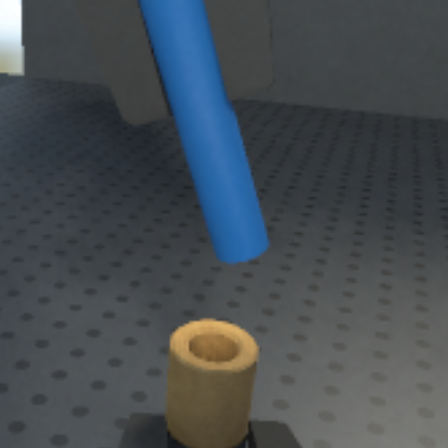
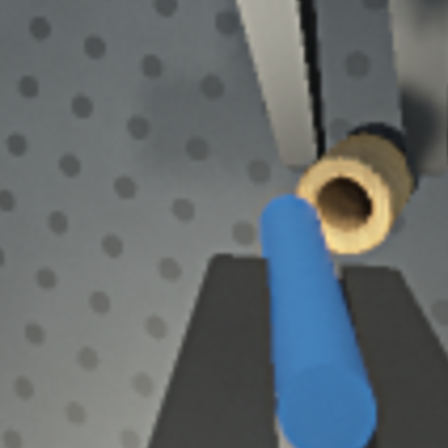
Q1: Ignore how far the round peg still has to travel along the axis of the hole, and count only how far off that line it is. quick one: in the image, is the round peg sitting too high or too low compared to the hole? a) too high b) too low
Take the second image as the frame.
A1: a
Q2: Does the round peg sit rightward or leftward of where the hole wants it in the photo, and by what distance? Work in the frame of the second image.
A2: Leftward, 2.3 mm
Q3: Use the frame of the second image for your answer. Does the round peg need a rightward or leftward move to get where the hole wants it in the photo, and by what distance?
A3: Rightward, 2.3 mm
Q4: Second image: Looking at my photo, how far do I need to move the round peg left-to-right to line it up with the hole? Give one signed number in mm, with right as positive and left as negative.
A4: +2.3 mm
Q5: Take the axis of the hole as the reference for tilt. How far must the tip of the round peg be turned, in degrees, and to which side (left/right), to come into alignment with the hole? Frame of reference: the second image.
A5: 19 degrees, right
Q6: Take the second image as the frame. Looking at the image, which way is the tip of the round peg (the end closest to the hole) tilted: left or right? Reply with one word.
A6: left
